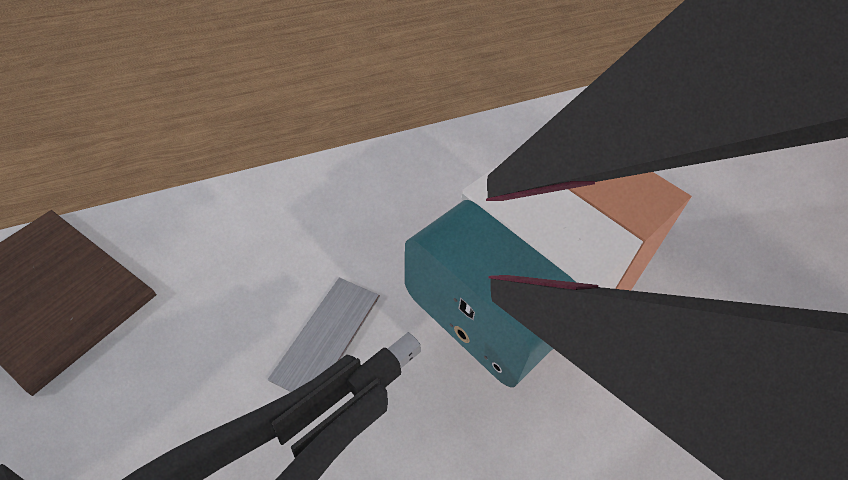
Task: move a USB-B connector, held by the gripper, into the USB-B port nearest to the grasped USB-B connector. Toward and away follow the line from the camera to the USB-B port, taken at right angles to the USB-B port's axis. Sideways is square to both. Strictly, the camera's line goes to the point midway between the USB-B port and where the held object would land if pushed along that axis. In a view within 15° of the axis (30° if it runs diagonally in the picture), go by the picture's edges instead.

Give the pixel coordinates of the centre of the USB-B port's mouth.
(466, 309)
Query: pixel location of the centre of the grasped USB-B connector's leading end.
(415, 342)
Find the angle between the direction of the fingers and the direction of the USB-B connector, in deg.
4 deg
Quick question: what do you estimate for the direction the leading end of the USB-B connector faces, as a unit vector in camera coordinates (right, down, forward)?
[0.73, -0.52, 0.43]
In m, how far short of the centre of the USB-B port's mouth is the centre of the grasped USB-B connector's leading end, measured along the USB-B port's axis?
0.0269 m
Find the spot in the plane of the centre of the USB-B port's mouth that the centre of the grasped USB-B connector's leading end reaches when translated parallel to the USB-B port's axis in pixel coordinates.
(461, 304)
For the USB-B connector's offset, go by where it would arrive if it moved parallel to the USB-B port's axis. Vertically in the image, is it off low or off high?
High
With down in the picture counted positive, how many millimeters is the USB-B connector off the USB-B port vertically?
-3.3 mm
